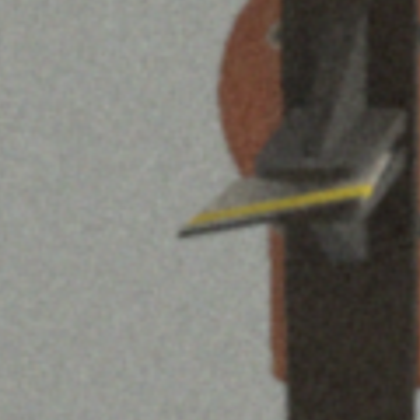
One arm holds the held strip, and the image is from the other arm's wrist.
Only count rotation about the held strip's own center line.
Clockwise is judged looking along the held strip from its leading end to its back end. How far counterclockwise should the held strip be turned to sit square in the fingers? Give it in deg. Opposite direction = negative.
-12

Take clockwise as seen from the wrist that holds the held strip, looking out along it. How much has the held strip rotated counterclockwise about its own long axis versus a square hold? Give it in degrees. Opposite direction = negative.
-12

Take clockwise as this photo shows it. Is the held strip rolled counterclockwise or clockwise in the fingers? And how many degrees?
12 deg counterclockwise
